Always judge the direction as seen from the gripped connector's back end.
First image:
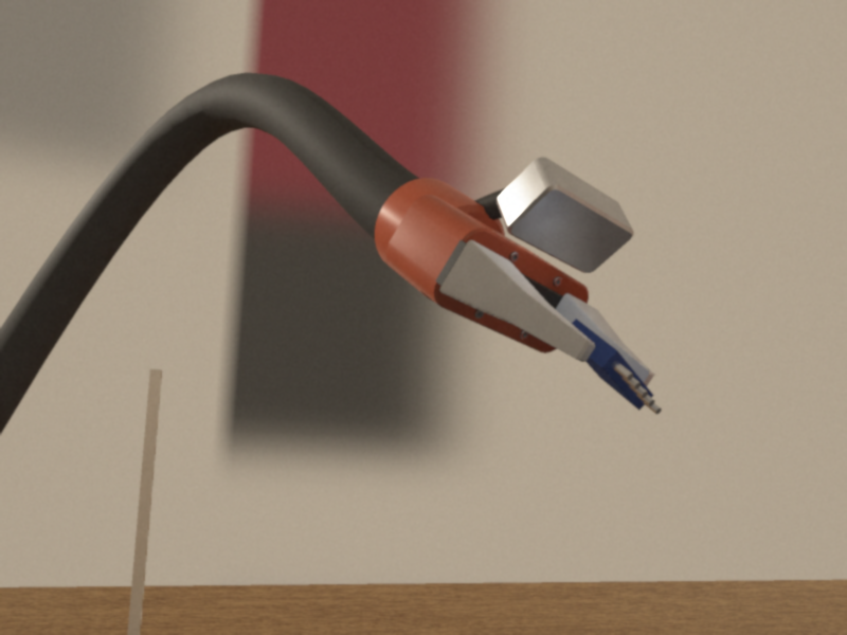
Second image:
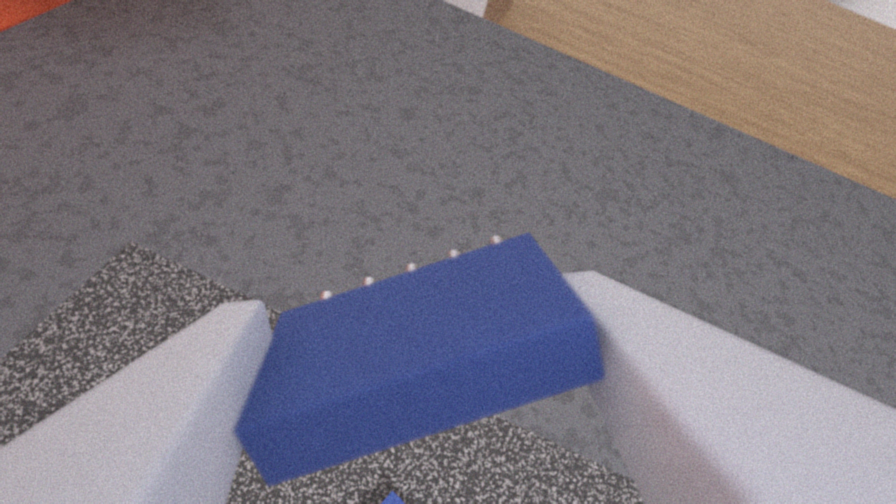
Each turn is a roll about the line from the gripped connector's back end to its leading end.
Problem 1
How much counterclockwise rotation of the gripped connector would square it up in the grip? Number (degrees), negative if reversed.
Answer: -14
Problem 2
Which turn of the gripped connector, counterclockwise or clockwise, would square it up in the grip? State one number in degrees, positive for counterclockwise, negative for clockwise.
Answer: -14
